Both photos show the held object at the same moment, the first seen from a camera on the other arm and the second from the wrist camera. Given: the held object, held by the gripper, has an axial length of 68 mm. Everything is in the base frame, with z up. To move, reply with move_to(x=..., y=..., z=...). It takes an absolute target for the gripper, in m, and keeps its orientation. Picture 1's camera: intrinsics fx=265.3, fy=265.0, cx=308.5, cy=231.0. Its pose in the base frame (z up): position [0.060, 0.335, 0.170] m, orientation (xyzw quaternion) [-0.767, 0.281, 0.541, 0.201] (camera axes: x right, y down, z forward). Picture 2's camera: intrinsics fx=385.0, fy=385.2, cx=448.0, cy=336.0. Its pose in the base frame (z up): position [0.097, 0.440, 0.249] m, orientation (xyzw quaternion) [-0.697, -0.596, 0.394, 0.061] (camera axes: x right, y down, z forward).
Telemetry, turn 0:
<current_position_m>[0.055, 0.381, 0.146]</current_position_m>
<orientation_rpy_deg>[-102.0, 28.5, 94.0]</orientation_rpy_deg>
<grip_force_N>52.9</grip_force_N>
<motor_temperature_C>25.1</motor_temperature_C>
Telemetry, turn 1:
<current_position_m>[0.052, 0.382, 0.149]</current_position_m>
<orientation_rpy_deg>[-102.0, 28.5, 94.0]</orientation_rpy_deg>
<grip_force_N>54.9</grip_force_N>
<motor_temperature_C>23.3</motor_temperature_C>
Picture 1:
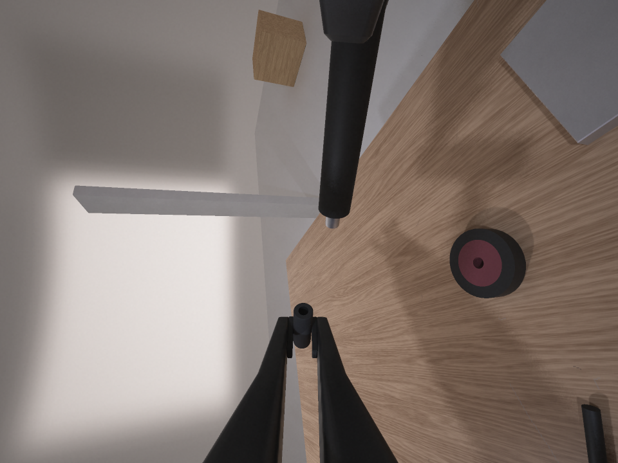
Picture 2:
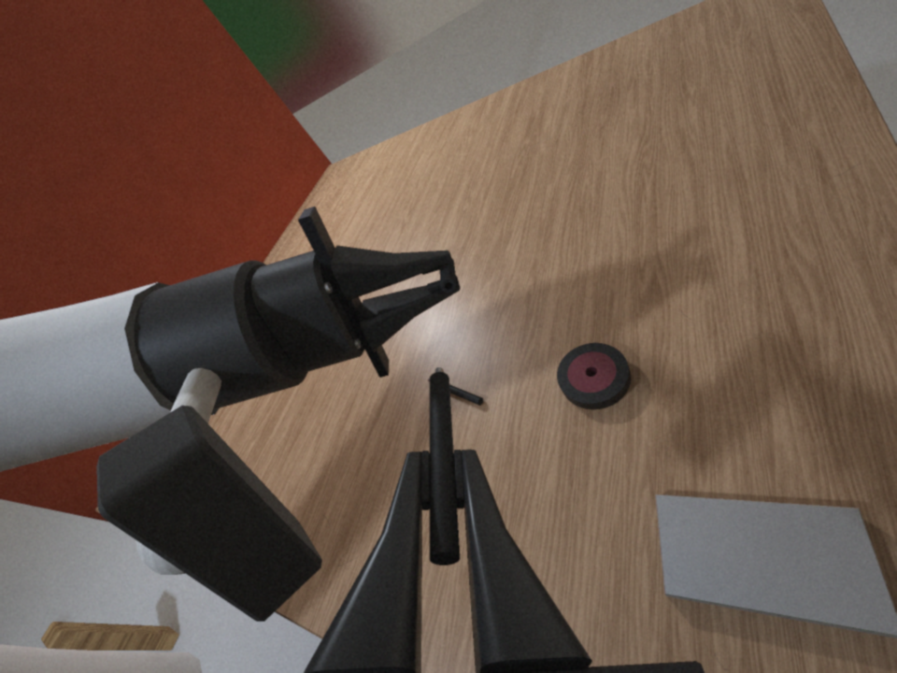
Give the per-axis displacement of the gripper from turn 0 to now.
[-0.003, 0.001, 0.003]

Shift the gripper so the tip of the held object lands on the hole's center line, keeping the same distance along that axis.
move_to(x=0.050, y=0.391, z=0.153)

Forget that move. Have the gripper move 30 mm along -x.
move_to(x=0.022, y=0.382, z=0.149)
